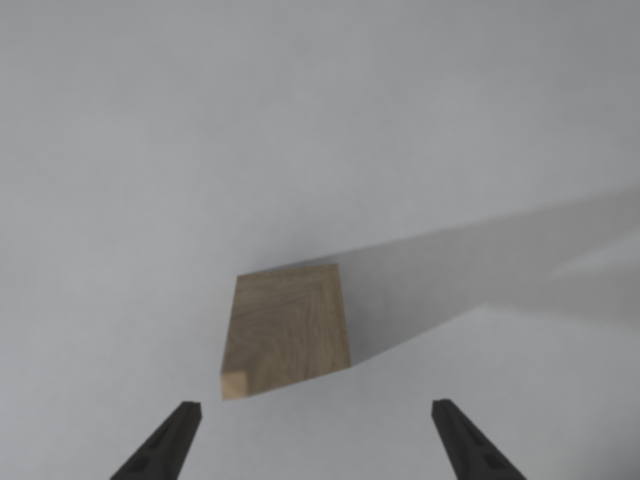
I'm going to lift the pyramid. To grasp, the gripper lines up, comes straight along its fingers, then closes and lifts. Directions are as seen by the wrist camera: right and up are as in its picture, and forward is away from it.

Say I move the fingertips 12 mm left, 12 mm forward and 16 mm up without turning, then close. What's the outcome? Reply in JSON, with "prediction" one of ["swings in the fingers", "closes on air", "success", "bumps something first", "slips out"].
{"prediction": "success"}

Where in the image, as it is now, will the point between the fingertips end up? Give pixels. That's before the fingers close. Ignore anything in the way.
(280, 340)
